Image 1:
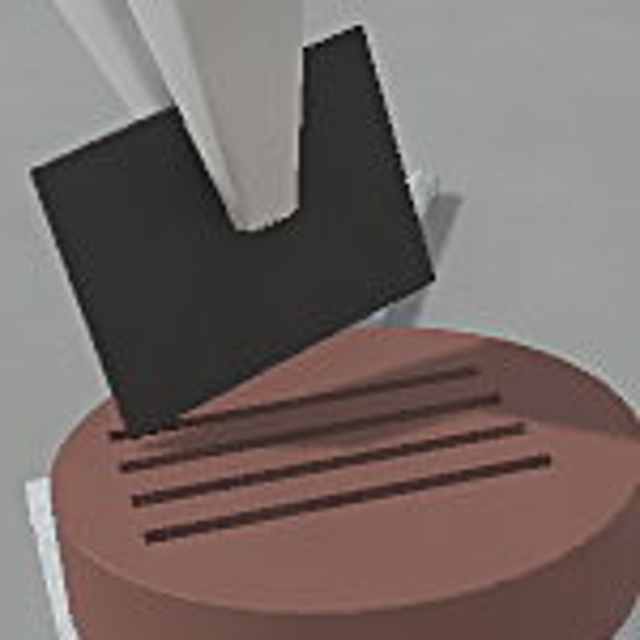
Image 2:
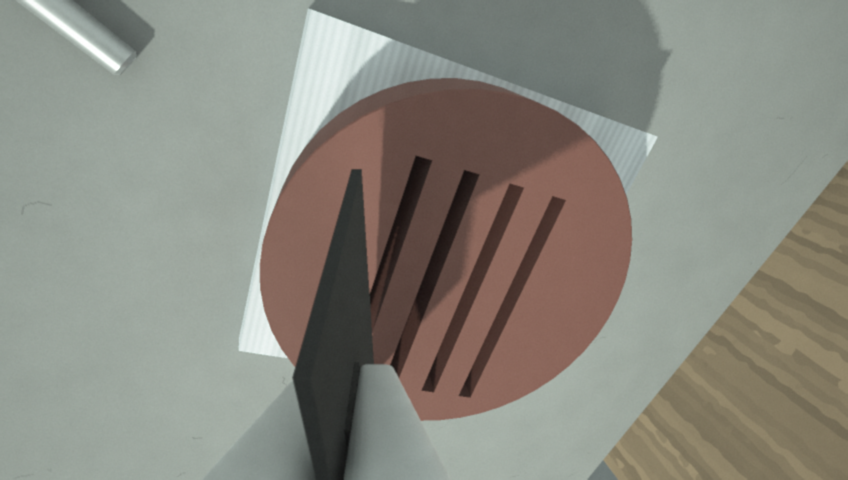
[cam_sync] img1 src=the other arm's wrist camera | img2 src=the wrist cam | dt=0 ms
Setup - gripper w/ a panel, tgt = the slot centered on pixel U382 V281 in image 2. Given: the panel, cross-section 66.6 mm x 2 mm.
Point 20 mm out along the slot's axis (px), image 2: (388, 327)
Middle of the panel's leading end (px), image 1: (288, 357)
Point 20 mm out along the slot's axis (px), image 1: (289, 299)
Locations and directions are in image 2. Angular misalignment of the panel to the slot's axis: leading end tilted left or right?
Right
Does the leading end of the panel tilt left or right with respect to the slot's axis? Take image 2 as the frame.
Right
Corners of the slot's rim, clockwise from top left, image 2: (415, 155), (432, 160), (355, 381), (341, 379)
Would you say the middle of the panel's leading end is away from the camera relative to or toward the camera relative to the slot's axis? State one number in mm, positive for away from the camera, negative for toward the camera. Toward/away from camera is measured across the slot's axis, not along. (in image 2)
-2
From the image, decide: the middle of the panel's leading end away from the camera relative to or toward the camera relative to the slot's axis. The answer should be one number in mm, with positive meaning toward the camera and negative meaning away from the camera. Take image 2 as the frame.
2
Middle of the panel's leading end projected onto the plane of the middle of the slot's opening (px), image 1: (291, 391)
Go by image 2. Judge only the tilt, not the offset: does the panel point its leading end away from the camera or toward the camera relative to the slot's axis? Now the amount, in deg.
Toward, 9 deg
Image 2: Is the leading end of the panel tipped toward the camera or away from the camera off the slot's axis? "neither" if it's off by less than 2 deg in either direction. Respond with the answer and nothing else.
Toward
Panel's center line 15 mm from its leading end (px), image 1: (263, 281)
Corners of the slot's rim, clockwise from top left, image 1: (106, 432), (475, 365), (483, 374), (110, 442)
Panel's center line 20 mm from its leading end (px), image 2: (355, 356)
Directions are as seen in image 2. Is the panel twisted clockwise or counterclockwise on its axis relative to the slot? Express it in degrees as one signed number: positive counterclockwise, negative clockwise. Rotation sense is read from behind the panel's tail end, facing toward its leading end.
18
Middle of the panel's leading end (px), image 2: (365, 291)
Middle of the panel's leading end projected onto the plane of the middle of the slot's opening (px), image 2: (364, 277)
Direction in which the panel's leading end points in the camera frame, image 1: [0.26, 0.84, 0.48]
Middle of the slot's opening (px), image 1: (297, 402)
